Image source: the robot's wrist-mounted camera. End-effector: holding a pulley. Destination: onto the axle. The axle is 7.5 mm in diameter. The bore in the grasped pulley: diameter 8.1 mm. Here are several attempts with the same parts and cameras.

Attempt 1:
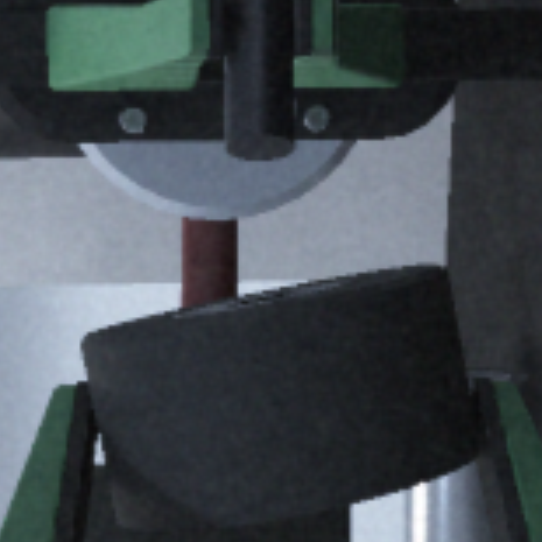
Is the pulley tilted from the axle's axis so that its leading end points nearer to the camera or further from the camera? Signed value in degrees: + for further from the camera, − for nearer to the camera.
-19
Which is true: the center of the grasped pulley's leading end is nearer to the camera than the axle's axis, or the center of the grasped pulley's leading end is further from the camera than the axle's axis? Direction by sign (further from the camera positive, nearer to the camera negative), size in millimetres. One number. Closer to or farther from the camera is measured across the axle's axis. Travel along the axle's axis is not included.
1.5
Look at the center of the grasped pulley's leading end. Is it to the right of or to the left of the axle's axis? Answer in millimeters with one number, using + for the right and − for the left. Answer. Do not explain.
0.0
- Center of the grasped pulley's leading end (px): (261, 299)
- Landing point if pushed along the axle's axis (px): (259, 153)
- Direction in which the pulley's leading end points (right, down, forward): [-0.20, -0.98, -0.10]

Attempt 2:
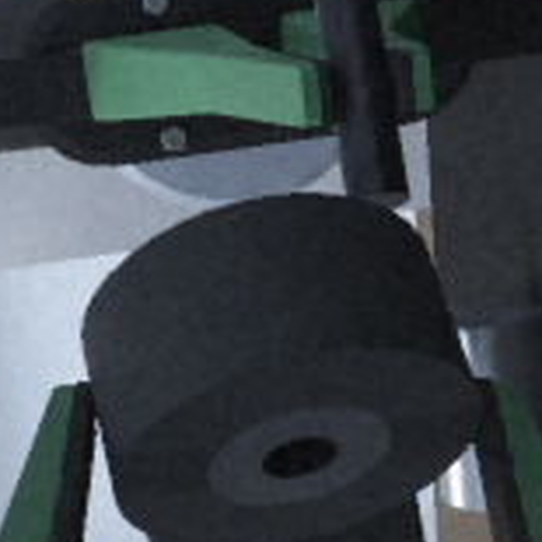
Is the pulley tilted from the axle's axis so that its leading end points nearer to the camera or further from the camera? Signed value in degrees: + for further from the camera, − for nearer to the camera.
20
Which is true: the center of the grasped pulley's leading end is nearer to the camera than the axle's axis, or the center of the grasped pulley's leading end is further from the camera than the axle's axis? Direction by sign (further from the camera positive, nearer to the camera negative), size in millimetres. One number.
-10.0
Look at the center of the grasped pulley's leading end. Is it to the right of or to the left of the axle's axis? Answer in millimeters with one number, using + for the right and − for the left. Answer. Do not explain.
-15.5
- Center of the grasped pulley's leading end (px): (255, 304)
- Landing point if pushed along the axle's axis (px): (240, 200)
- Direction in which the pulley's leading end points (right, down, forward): [-0.22, -0.83, 0.51]

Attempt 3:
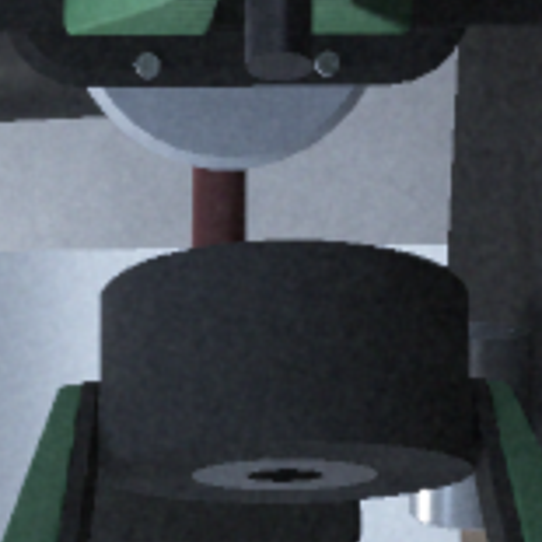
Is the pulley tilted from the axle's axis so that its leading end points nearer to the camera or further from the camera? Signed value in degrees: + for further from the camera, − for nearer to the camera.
0
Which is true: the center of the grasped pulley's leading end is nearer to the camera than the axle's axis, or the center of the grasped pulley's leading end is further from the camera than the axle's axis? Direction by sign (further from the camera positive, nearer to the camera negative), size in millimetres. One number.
0.0
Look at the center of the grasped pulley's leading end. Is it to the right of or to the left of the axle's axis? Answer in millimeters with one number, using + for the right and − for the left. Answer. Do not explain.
0.0
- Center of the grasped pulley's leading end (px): (282, 293)
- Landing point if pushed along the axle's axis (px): (279, 66)
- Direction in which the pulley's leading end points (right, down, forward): [0.00, -0.98, 0.21]

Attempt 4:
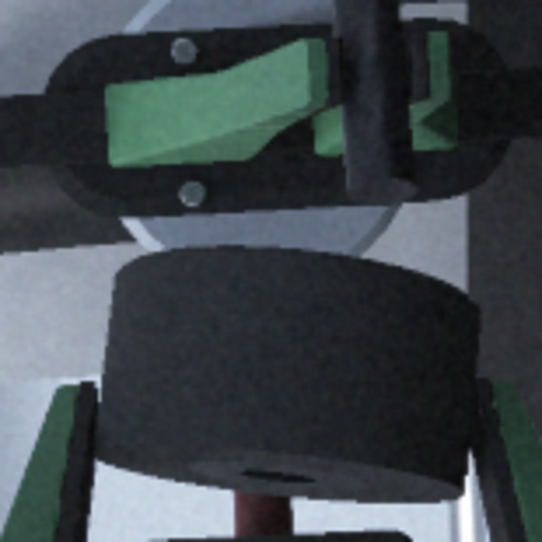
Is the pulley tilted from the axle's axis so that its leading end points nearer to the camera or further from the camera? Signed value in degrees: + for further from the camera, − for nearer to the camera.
-6
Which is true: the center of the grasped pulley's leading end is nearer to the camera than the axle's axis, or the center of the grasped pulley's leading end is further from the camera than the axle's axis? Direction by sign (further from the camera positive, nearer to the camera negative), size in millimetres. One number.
1.6
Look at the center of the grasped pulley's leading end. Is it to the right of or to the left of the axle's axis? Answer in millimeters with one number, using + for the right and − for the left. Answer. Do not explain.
-9.9
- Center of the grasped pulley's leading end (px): (297, 293)
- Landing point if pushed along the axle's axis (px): (291, 207)
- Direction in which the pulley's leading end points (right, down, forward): [0.11, -0.98, 0.16]

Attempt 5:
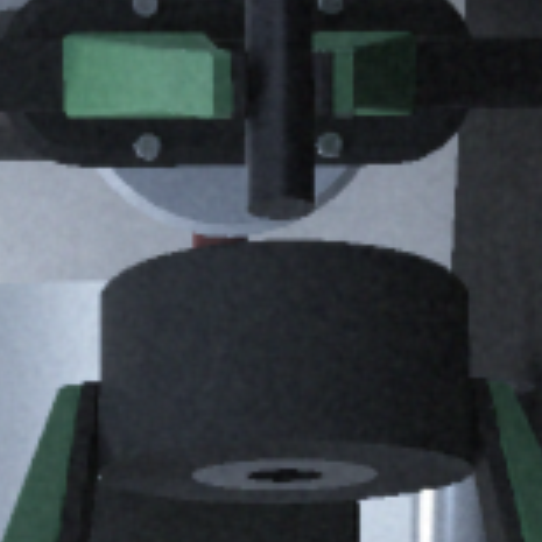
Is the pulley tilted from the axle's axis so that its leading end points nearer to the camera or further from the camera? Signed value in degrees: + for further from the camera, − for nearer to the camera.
0
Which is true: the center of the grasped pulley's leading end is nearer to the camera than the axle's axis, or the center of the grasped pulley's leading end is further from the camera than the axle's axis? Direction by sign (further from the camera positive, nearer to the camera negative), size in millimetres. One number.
0.1
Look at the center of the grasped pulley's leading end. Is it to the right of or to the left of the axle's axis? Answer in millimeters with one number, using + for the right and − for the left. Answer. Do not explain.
0.1
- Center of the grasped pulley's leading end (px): (282, 293)
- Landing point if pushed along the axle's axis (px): (282, 209)
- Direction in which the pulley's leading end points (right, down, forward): [0.00, -0.98, 0.21]

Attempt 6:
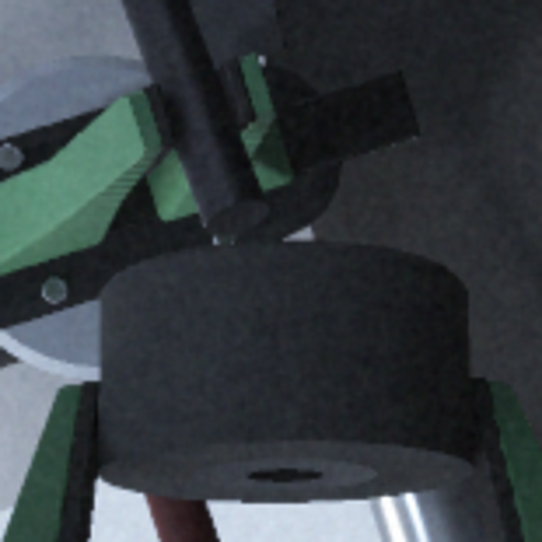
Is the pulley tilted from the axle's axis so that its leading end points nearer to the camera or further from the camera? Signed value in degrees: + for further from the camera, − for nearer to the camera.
-5
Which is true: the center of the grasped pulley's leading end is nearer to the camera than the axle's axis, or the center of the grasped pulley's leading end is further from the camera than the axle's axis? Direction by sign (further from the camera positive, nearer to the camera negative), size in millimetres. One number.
-0.7
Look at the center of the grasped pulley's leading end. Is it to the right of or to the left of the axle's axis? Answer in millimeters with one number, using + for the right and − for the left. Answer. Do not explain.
1.8
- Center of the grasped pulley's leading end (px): (282, 293)
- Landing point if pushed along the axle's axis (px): (251, 210)
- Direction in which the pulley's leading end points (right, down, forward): [0.00, -0.98, 0.21]
